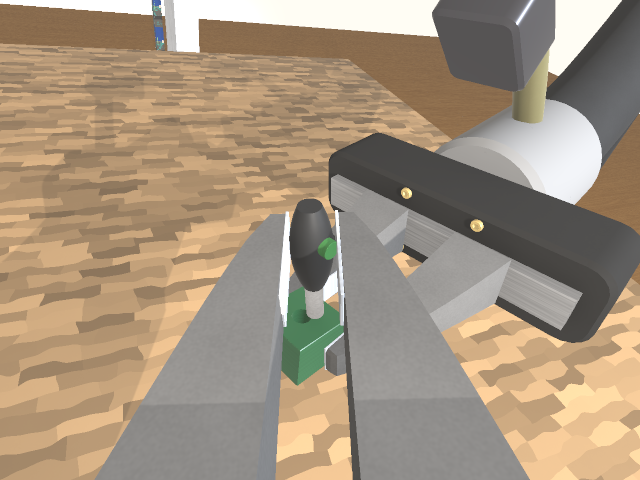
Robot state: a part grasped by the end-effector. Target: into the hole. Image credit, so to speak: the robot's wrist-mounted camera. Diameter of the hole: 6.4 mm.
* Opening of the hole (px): [301, 316]
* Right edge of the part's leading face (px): [323, 312]
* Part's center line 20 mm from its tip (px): [312, 267]
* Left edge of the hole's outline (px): [291, 315]
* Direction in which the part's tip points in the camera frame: [0.03, 0.75, 0.66]
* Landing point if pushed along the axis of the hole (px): [314, 316]
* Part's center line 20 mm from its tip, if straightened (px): [320, 261]
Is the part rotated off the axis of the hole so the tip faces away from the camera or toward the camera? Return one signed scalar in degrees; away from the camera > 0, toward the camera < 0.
8
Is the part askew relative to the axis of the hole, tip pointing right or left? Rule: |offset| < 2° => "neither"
Right
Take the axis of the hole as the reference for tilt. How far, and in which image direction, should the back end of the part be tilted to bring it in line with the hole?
6° to the right
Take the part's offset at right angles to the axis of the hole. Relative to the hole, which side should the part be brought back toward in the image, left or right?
Left
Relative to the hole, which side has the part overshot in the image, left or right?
Right
